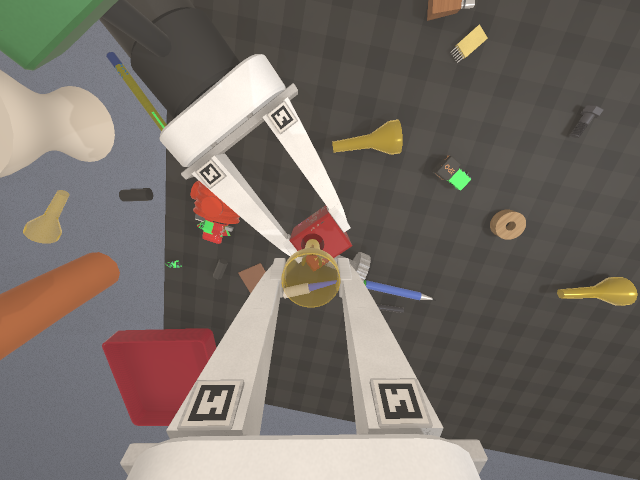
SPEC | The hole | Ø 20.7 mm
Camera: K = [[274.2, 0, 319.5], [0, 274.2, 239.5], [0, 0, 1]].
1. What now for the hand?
It's lined up and straight, so guide it straight in.
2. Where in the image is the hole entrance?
(312, 244)
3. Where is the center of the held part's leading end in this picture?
(312, 245)
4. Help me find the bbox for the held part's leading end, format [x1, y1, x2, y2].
[305, 239, 319, 252]
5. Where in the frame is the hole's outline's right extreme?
(324, 245)
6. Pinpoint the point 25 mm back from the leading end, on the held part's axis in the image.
(312, 254)
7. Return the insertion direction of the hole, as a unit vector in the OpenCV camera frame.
[-0.01, -0.27, 0.96]
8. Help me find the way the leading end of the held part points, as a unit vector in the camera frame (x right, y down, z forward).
[-0.01, -0.27, 0.96]
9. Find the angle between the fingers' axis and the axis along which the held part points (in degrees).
13 deg
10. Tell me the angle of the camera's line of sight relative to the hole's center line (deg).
17 deg
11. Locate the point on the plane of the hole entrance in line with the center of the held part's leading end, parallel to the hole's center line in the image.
(312, 244)
